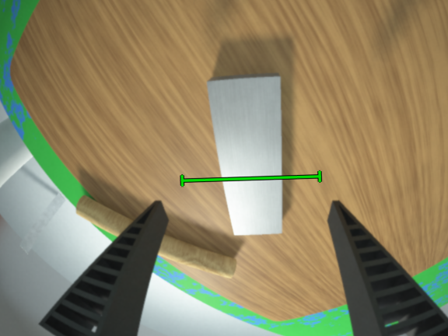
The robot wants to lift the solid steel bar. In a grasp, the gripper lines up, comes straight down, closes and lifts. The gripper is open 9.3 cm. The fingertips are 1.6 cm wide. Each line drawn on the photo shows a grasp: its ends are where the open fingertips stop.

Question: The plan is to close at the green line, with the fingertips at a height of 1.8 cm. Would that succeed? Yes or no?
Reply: No
